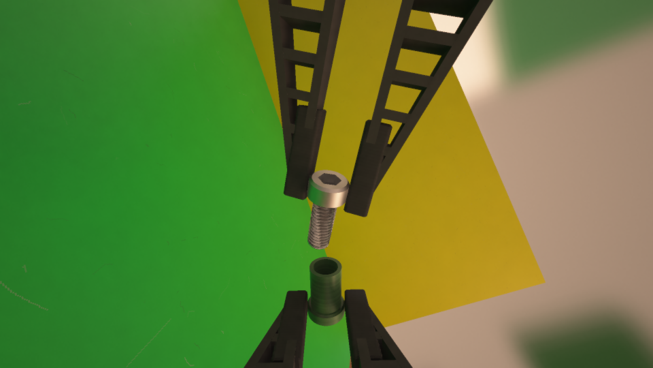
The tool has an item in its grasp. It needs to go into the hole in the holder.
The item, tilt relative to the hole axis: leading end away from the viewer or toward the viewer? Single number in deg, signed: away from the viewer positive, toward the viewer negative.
13
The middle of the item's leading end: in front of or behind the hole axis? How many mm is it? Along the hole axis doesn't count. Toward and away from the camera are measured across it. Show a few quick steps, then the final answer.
Leading end at (318, 241), hole at (325, 266)
Gap along the axis ≈ 6.9 mm
Pushed straight in, it lands at (318, 254)
Its miss has a component of 11.7 px away from the viewer
Scale that way ≈ 1.41 px/mm
Offset = 11.7 / 1.41 = 8.3 mm
So: Behind, 8.3 mm
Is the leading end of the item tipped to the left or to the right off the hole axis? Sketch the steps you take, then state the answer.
Leading end at (318, 241)
30 mm back along its center line: (328, 184)
If it were straight, that would be at (316, 176)
The difference has a component of 12.0 px to the right
At about 2.56 px/mm, that's 12.0 / 2.56 = 4.7 mm
Its tail end leans asin(4.7 / 30) = 9° that way, so its leading end points to the left
So: Left
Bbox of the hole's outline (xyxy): [313, 259, 337, 274]
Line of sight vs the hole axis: 53°
